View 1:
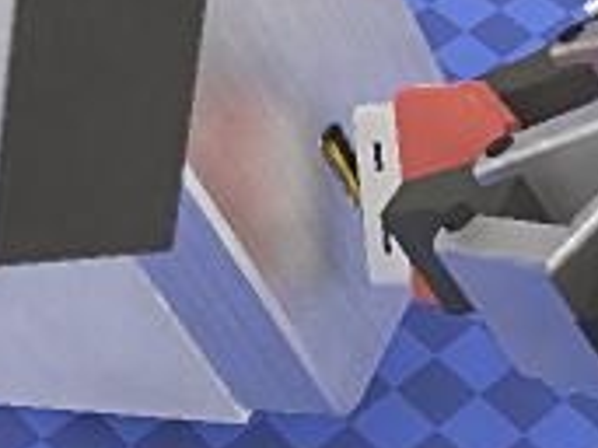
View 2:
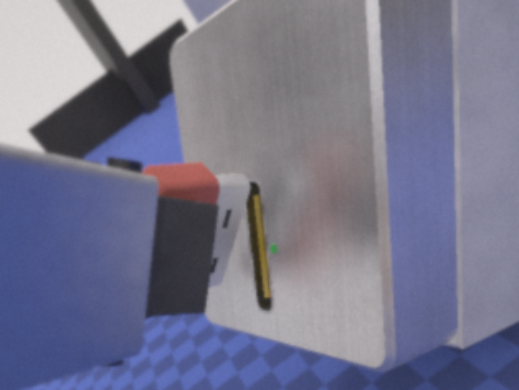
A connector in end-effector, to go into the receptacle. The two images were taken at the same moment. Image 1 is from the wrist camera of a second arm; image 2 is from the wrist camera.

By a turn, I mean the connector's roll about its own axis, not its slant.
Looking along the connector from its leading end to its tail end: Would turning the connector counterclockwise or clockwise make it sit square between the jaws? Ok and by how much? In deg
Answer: 29.5° clockwise

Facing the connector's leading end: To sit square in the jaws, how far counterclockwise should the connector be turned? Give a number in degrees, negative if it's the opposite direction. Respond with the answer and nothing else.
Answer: -29.5

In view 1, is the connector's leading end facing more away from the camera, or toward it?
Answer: away
